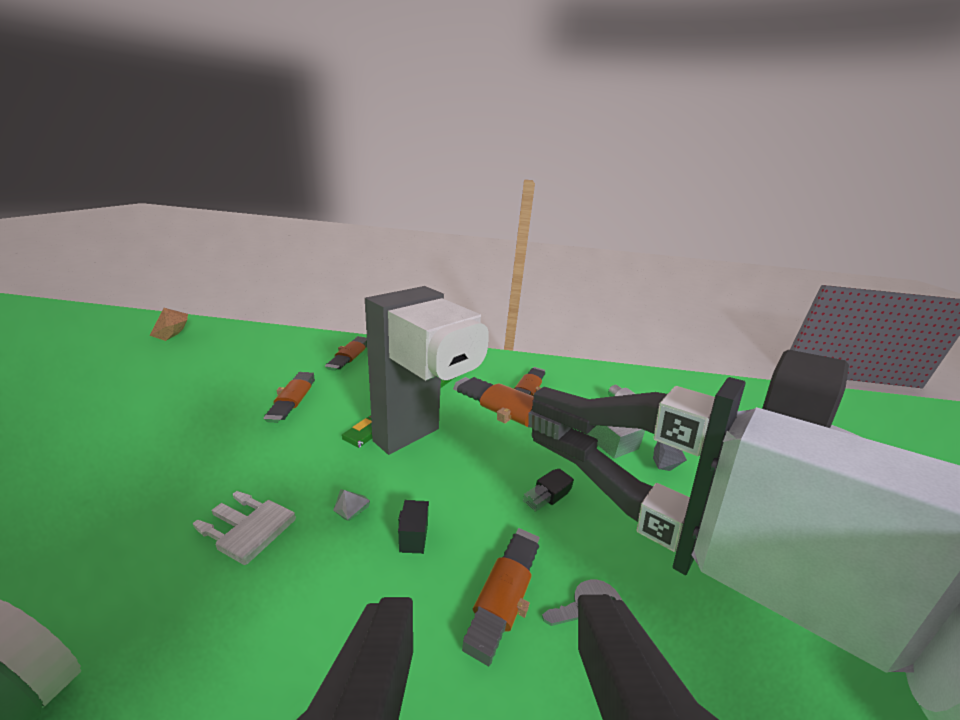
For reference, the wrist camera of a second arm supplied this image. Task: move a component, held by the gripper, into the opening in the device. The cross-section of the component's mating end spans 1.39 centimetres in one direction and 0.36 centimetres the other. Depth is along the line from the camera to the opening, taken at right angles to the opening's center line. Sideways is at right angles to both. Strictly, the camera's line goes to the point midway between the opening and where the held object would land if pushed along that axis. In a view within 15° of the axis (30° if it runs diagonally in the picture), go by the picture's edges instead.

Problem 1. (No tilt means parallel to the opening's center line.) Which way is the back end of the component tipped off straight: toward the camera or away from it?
The back end is tipped toward the camera.

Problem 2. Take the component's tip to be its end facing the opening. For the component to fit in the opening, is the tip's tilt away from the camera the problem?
Yes

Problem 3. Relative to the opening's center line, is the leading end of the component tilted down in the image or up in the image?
down

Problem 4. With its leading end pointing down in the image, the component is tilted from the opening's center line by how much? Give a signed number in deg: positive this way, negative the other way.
6

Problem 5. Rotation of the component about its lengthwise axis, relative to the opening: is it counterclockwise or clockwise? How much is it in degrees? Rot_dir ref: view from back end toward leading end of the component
counterclockwise, 3°
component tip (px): [460, 382]
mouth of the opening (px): [458, 358]
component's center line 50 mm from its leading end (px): [527, 409]
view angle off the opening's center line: 51°
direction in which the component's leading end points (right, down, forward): [-0.74, -0.26, 0.62]
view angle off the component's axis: 50°

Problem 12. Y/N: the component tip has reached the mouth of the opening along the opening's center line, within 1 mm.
no
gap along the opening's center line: 7.7 mm
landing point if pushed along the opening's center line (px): [452, 377]
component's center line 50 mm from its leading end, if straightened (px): [524, 419]
